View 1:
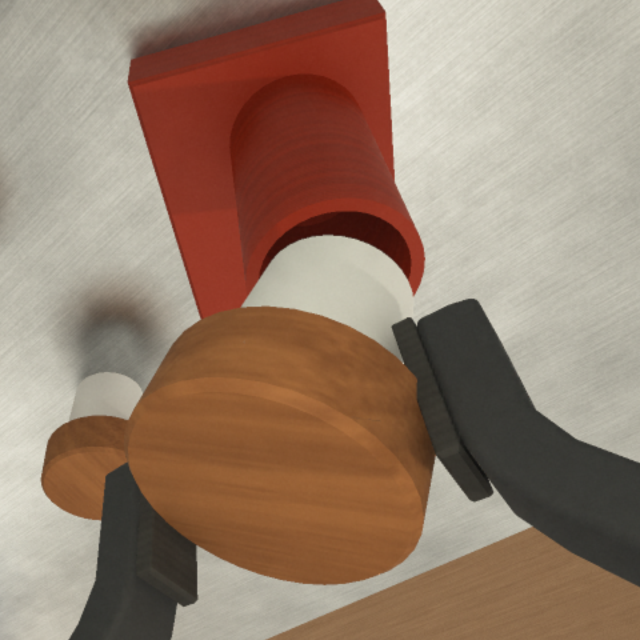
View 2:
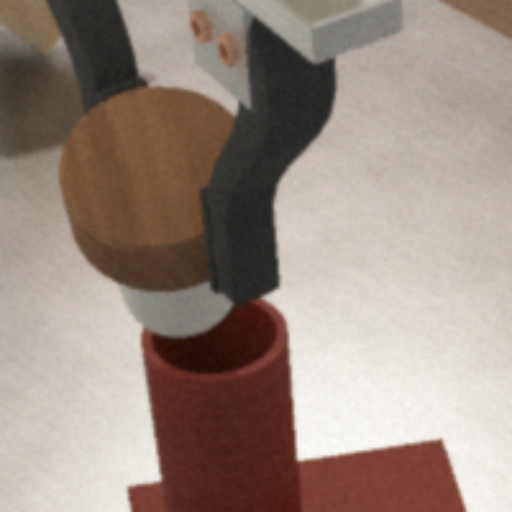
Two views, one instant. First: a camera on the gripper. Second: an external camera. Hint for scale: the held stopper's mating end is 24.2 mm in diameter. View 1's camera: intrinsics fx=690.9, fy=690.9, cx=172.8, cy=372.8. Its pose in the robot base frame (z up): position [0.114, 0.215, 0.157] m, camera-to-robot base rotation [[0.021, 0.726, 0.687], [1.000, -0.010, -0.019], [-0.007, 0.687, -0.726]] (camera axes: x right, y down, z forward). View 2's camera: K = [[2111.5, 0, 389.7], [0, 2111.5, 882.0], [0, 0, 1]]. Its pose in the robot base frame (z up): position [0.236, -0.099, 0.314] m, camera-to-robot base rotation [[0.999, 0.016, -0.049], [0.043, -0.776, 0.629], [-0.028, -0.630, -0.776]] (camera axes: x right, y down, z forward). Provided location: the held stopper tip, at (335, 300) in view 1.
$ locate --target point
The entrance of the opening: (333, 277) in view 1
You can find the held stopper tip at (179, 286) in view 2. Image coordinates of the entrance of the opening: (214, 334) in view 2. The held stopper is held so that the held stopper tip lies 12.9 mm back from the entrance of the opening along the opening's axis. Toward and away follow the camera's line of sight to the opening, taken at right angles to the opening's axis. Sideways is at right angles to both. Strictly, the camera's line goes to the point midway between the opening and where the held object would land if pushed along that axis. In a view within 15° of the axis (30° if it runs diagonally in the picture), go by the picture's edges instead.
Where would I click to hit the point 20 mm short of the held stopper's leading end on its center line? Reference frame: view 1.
(299, 395)

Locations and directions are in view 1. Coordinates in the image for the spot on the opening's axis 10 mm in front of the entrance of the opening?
(344, 316)

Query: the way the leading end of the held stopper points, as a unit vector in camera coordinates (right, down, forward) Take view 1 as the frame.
[0.38, -0.66, 0.65]

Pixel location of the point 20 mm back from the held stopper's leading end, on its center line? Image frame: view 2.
(167, 223)

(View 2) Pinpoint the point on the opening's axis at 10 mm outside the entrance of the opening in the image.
(209, 290)

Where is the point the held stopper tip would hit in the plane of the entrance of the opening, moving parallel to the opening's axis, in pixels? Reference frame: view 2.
(186, 342)

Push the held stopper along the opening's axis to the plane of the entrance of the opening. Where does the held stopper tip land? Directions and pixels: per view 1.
(321, 250)

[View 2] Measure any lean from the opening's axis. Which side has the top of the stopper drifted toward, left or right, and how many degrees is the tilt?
Left, 2°

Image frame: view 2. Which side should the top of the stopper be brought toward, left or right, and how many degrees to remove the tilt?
Right, 2°

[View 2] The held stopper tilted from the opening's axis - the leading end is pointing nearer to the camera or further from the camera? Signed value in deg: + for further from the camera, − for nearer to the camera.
22

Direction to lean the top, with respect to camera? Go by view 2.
Away from the camera.

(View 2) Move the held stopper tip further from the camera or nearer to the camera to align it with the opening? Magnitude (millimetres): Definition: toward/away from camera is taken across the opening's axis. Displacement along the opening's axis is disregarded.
1.7 mm further

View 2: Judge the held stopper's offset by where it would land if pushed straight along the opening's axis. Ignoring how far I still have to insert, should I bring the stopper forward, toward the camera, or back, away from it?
I should bring it back.

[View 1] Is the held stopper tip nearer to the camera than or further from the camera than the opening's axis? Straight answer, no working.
Nearer

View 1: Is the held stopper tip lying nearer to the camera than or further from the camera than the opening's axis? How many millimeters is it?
5.7 mm nearer
